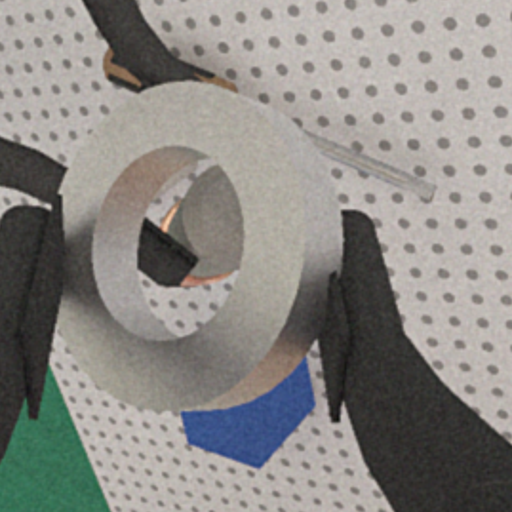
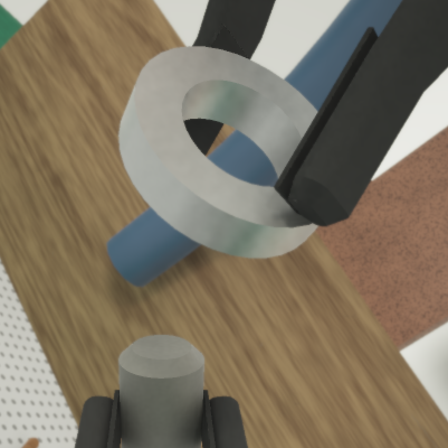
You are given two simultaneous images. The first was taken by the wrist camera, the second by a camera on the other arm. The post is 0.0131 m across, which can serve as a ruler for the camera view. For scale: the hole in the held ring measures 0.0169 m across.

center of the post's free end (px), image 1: (238, 213)
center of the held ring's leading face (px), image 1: (207, 248)
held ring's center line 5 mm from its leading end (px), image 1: (173, 243)
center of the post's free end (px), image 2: (161, 346)
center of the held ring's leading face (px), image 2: (223, 167)
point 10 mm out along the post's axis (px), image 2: (161, 282)
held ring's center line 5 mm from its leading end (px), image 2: (241, 139)
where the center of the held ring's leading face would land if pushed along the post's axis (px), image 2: (214, 350)
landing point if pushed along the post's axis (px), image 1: (189, 259)
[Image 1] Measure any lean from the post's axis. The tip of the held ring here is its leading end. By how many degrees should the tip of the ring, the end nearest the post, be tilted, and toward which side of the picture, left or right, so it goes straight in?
41° to the left
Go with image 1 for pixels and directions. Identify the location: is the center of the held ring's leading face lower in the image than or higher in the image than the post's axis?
lower
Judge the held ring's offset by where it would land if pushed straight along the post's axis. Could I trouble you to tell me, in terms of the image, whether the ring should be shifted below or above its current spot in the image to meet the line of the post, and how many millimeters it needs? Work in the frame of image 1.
Above, 5.4 mm
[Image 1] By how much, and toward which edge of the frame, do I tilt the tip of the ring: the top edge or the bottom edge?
4° toward the top edge
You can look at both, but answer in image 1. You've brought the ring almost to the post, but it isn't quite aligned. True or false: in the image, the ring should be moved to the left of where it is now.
False
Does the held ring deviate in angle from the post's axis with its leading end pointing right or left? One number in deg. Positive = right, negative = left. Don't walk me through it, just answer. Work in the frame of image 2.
-22
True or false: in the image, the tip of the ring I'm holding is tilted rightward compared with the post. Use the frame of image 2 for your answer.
False
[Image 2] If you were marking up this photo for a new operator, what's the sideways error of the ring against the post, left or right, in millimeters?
Right, 7.9 mm
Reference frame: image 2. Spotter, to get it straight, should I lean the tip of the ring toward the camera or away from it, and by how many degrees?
Toward the camera, 36°
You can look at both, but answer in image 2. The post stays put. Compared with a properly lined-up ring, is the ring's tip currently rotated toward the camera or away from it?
The tip is rotated 36° away from the camera.
